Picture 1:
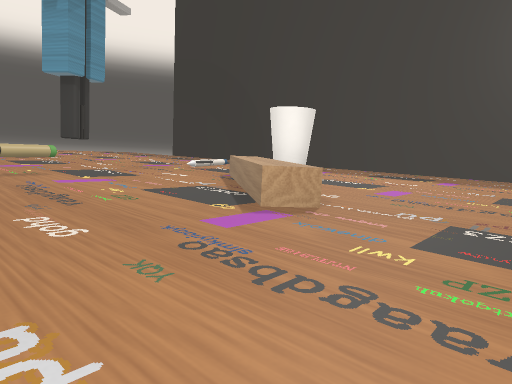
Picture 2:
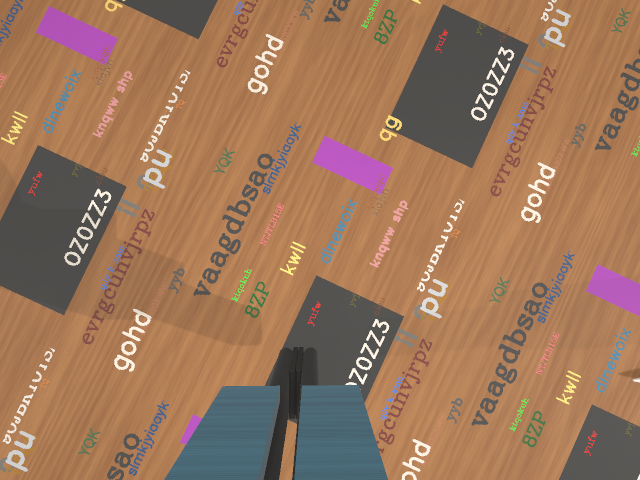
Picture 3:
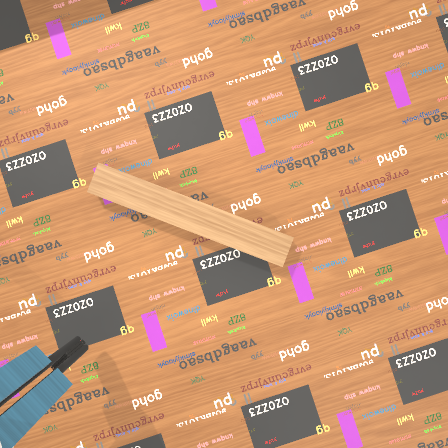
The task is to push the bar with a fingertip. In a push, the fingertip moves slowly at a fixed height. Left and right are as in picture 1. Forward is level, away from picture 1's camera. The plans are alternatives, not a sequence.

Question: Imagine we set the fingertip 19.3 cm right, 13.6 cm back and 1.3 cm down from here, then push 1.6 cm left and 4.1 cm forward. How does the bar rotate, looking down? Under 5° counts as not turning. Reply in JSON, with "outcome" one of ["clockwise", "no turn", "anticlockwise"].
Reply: {"outcome": "no turn"}

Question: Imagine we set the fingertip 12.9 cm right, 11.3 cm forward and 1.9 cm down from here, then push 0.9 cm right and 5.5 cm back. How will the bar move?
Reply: It slides along with almost no turn.

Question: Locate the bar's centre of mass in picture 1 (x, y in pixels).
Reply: (259, 172)

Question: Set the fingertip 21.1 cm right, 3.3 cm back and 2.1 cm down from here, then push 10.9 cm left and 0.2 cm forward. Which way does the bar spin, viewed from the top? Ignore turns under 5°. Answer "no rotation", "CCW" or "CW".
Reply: CW

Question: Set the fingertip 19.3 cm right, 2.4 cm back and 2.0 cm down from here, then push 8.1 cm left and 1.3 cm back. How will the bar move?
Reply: It slides, and turns clockwise by about 25° (seen from above).

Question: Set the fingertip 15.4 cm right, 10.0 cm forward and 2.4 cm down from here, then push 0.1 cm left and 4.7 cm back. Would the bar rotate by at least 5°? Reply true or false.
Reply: false

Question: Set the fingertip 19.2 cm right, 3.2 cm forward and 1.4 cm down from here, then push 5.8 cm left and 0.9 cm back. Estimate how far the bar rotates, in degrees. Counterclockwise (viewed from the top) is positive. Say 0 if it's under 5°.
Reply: 17

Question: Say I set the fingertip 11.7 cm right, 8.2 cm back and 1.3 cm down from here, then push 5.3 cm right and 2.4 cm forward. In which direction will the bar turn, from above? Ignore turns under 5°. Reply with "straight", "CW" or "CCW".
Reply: CCW

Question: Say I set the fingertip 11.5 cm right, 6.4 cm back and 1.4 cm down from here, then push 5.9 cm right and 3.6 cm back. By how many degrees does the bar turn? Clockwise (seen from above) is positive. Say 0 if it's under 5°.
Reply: -17

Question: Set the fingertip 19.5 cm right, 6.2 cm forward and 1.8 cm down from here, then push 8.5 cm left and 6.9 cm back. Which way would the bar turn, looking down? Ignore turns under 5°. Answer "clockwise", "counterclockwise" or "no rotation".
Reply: counterclockwise

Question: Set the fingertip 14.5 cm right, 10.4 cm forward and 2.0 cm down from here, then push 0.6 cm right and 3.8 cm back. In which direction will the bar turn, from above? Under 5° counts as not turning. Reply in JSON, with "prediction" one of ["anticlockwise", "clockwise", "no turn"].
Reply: {"prediction": "no turn"}

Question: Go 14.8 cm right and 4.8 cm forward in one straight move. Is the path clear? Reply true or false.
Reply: true

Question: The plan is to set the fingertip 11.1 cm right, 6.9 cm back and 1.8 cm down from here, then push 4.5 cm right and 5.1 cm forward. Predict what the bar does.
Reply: It slides along with almost no turn.

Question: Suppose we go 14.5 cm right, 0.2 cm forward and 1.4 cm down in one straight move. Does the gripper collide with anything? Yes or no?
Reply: Yes
